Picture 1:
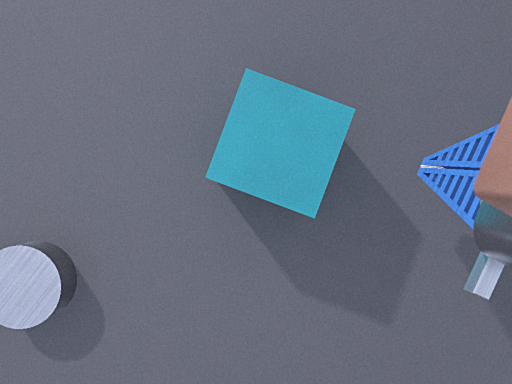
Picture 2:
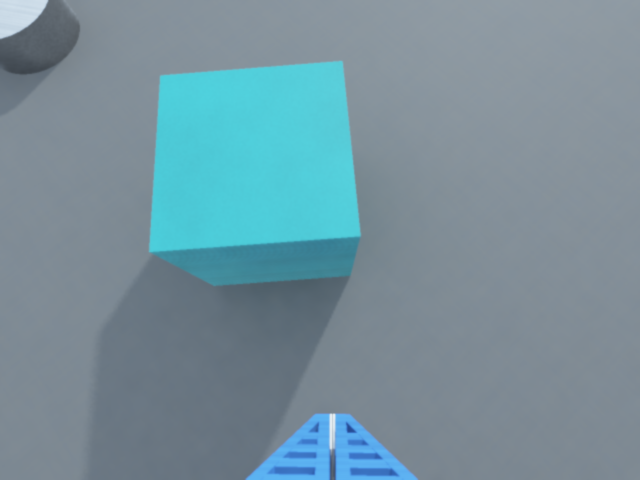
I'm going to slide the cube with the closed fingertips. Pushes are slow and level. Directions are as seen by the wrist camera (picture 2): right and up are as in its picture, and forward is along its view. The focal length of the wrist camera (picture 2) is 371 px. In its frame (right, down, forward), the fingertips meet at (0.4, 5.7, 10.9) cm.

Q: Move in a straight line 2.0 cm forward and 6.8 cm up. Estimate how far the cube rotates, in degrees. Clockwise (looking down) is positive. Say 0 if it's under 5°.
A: -20
